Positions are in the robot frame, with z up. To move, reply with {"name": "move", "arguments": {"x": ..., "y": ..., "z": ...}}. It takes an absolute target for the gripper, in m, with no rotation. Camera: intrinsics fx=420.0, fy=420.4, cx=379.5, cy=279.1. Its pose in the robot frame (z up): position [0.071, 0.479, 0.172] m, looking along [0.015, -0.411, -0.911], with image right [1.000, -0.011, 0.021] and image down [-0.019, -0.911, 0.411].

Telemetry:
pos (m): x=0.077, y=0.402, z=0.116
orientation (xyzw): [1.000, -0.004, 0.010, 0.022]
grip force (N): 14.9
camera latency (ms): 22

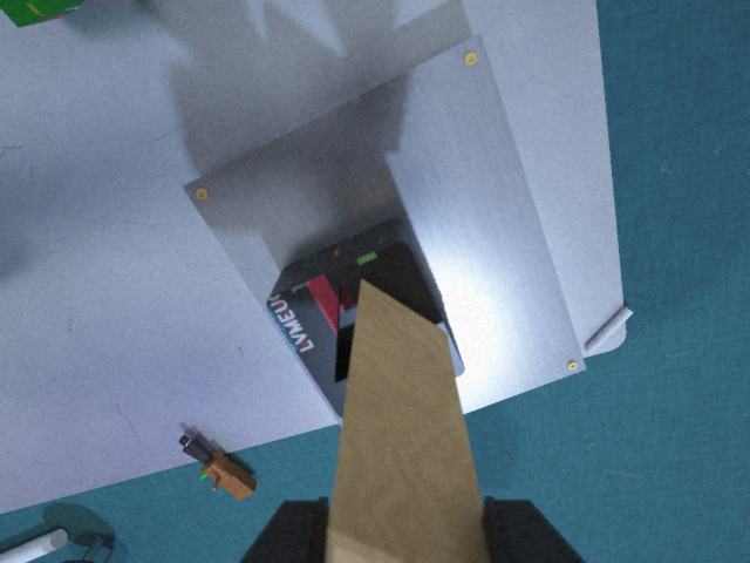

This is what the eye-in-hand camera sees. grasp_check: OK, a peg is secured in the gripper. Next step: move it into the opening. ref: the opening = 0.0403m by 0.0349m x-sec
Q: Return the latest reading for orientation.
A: [1.000, -0.004, 0.010, 0.022]
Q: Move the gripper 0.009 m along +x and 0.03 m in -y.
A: {"name": "move", "arguments": {"x": 0.086, "y": 0.372, "z": 0.116}}
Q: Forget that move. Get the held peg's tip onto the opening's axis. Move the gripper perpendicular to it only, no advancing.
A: {"name": "move", "arguments": {"x": 0.071, "y": 0.396, "z": 0.116}}
